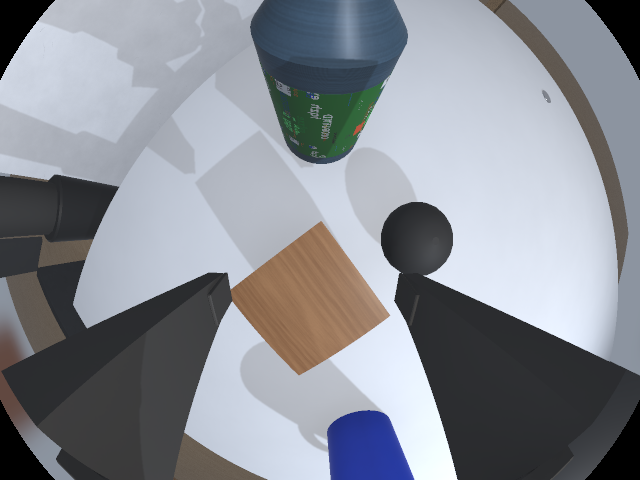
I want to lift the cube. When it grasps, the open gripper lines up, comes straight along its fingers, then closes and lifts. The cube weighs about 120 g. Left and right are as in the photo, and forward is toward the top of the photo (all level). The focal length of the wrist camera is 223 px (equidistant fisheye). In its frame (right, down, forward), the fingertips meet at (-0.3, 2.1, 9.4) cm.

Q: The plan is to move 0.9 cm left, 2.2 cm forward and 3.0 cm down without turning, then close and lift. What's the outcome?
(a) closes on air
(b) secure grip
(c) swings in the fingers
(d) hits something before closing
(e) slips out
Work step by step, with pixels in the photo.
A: Open fingertips: (233, 236) and (364, 236)
Their height above the table: 3.7 cm
Way in: clear.
The fingers overlap it by 2.5 cm from their tips.
They meet a corner or a slope.
That's too steep for friction to hold.
Answer: e

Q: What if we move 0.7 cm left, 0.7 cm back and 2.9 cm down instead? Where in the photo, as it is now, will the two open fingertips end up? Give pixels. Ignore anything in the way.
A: (237, 286) and (367, 287)

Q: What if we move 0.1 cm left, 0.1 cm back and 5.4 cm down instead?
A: (257, 267) and (366, 268)
